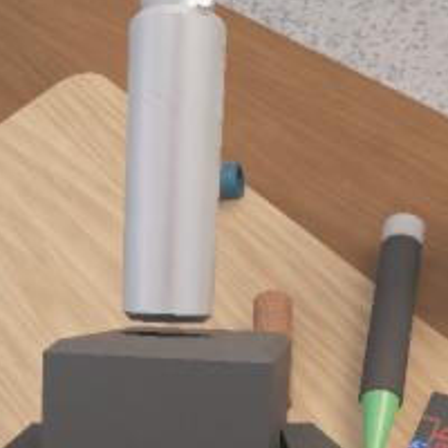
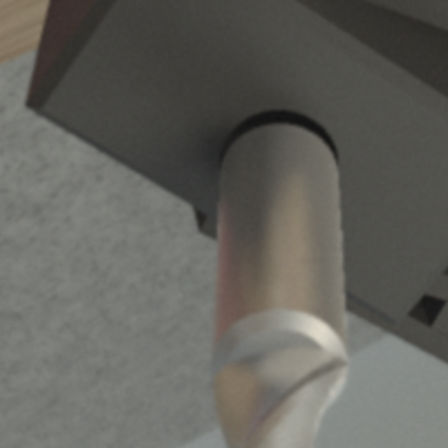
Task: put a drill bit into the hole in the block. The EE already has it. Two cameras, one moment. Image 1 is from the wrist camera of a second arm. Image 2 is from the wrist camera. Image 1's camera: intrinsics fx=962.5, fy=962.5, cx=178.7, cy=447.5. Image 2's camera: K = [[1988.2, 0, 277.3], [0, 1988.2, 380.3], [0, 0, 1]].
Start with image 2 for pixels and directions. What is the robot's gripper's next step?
It's lined up and straight, so slide it straight in.
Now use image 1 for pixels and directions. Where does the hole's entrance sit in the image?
(167, 334)
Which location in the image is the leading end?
(167, 321)
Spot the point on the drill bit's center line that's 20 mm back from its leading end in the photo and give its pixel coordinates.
(173, 162)
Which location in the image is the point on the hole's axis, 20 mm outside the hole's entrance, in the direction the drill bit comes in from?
(172, 175)
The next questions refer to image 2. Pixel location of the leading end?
(279, 171)
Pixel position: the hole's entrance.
(279, 163)
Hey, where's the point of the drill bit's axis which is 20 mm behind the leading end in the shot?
(279, 272)
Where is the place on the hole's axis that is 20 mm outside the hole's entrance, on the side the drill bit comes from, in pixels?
(279, 262)
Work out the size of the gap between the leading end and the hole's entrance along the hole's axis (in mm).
1.6
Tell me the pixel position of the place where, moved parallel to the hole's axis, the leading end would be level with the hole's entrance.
(279, 164)
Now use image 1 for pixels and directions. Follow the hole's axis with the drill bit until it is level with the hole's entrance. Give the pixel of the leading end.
(166, 334)
